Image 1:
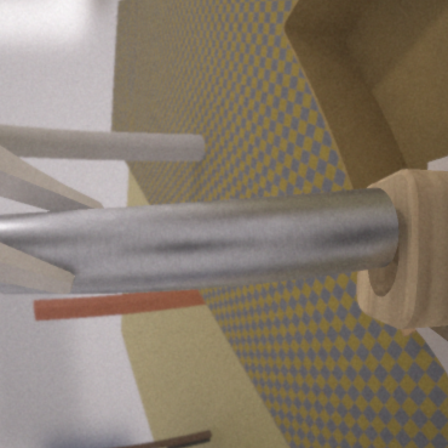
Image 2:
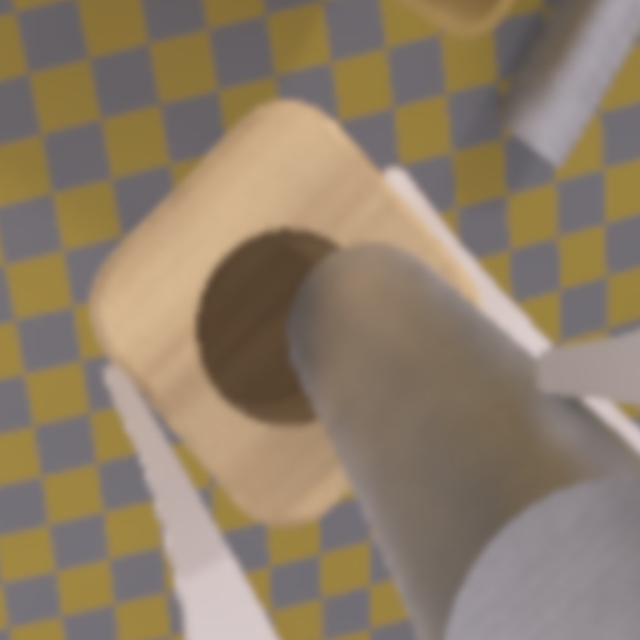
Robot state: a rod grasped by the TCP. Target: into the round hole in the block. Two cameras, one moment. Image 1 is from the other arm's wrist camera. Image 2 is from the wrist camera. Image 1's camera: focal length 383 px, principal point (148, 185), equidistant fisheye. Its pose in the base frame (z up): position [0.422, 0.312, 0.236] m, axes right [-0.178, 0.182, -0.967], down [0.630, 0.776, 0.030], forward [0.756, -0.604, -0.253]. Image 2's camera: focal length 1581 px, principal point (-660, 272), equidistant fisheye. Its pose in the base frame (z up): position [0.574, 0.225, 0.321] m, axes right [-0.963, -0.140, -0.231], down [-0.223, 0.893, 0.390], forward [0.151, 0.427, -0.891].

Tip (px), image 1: (378, 227)
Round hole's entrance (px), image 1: (381, 254)
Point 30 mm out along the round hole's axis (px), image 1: (277, 253)
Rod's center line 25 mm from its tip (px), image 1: (288, 237)
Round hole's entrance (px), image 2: (288, 327)
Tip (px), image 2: (370, 330)
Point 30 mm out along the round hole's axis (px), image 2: (322, 333)
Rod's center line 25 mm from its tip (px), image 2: (408, 379)
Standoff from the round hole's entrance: 4.2 mm
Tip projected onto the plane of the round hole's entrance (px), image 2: (364, 330)
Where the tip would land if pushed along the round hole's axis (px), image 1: (392, 227)
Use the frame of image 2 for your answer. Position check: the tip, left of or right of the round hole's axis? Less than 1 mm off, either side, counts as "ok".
Right
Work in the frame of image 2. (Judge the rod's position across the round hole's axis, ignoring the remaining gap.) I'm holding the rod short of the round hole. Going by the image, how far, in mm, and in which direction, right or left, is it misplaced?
9.7 mm, right
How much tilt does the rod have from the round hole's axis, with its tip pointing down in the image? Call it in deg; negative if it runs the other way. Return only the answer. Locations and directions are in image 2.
-10
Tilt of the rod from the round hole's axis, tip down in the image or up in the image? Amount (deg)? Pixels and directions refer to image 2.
10 deg up
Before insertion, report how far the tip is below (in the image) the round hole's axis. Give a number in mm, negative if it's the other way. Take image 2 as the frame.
0.3
